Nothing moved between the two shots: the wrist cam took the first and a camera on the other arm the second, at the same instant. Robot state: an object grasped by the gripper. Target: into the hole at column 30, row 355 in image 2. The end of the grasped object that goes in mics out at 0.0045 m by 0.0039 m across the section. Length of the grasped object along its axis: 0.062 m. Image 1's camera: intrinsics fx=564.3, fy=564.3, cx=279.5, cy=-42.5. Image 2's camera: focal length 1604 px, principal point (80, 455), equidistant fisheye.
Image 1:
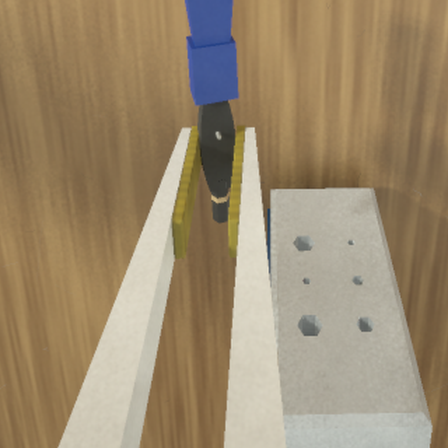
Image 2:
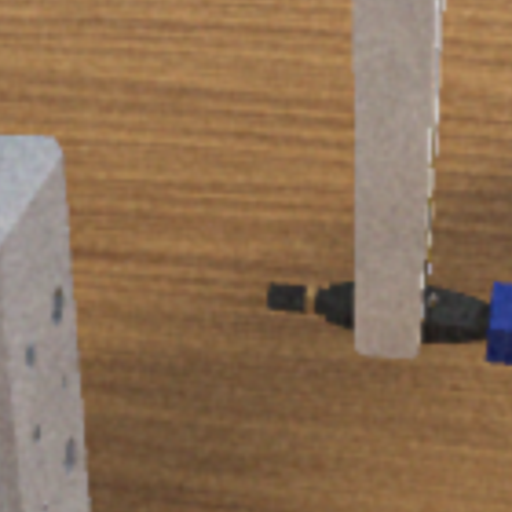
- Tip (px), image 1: (221, 217)
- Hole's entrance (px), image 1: (365, 324)
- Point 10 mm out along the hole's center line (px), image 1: (367, 294)
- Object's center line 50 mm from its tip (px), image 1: (210, 33)
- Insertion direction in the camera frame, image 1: [0.00, 0.95, 0.32]
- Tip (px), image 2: (268, 295)
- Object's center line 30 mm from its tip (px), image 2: (460, 318)
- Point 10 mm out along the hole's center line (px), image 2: (100, 361)
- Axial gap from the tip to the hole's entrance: 0.027 m
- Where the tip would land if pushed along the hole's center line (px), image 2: (98, 283)
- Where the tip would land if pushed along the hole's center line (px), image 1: (225, 299)

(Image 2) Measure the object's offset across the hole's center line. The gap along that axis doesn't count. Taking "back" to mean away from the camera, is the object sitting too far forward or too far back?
too far back

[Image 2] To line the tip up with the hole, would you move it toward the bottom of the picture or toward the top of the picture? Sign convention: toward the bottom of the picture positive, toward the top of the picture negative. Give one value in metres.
0.011

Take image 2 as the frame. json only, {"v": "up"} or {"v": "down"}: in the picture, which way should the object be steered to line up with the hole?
{"v": "down"}

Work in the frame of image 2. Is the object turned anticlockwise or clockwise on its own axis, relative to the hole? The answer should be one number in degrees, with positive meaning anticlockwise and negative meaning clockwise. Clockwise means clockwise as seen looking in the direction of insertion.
17

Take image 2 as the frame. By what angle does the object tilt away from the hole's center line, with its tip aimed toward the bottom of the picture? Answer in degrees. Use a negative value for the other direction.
-2

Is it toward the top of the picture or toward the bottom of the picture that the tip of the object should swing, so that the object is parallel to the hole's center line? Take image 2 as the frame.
Down

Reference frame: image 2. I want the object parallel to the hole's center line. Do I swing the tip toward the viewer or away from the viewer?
Away

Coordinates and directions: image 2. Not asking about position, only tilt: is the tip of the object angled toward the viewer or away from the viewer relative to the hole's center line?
Toward
